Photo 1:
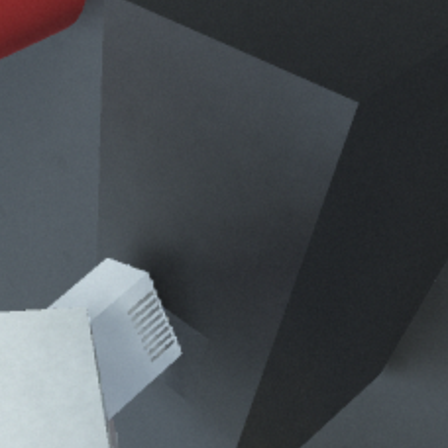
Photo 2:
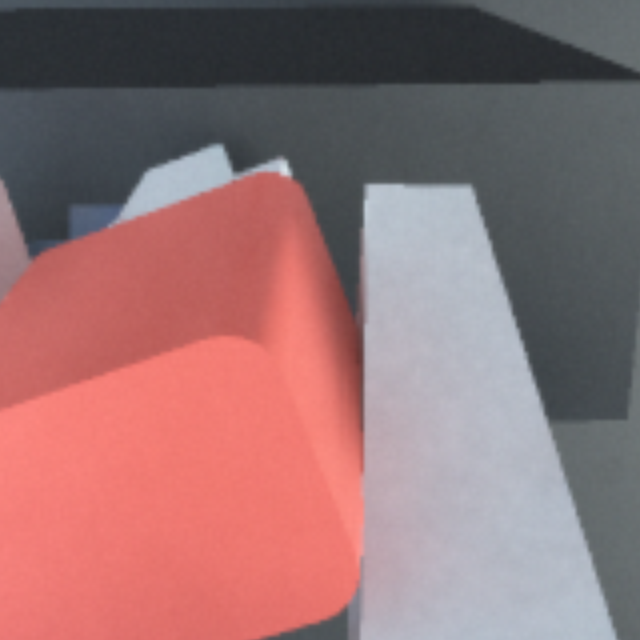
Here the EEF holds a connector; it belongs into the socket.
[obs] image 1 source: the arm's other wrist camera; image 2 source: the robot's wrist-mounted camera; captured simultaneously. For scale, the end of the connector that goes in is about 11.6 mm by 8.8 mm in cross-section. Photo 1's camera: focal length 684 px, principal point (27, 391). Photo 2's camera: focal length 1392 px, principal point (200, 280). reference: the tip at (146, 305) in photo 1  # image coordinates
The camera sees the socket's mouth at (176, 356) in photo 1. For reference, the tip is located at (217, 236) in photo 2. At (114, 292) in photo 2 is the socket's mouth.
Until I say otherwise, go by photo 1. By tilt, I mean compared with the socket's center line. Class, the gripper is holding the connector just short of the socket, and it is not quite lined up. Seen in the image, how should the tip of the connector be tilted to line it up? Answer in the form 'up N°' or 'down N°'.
down 5°

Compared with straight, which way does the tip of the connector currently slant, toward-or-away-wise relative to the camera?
Toward the camera

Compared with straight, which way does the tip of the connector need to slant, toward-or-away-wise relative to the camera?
Away from the camera

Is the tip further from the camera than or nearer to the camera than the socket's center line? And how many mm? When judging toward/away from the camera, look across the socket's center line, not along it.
4 mm nearer

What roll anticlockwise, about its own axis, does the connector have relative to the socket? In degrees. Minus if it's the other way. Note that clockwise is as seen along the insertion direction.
22

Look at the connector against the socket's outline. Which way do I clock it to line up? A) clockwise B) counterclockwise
A
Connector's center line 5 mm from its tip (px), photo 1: (113, 334)
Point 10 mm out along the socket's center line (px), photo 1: (113, 405)
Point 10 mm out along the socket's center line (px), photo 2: (121, 345)
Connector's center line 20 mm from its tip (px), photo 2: (181, 340)
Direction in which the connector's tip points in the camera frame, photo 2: [0.10, -0.29, 0.95]
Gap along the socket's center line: 1 mm
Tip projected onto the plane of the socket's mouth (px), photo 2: (214, 230)
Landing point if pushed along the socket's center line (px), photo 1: (155, 298)

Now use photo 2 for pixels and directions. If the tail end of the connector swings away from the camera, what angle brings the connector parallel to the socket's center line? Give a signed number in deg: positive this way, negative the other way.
3

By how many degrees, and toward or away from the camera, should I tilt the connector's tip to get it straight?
3 degrees, toward the camera.

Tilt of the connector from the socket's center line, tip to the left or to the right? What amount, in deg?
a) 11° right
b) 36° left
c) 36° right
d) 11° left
a

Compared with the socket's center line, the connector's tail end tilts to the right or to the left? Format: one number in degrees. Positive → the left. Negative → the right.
11

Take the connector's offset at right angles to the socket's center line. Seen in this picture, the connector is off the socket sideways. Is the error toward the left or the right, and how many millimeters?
Toward the right, 7 mm

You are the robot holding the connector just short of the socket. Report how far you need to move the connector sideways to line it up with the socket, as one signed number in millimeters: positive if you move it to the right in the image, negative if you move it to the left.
-7 mm
